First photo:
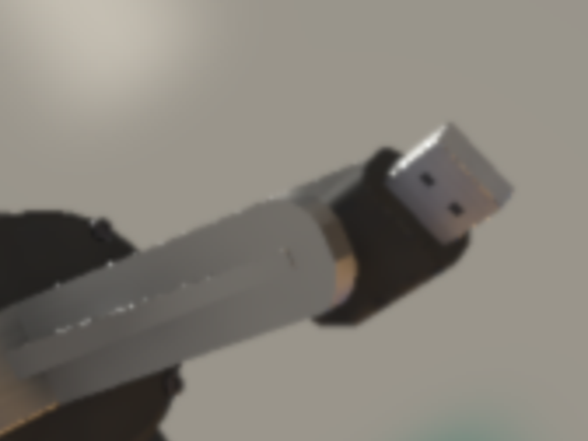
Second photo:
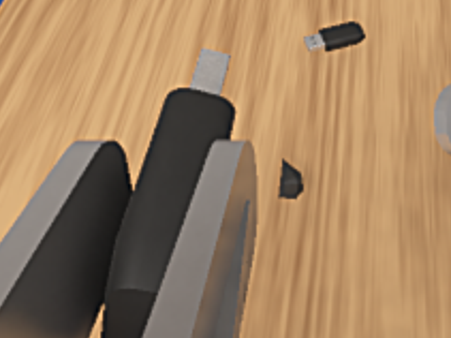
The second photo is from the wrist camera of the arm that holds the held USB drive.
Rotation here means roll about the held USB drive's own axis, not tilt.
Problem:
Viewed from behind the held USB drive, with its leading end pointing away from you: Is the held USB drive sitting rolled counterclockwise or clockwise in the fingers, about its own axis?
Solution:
Clockwise
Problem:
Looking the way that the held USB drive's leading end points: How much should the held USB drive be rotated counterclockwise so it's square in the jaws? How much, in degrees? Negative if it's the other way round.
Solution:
20
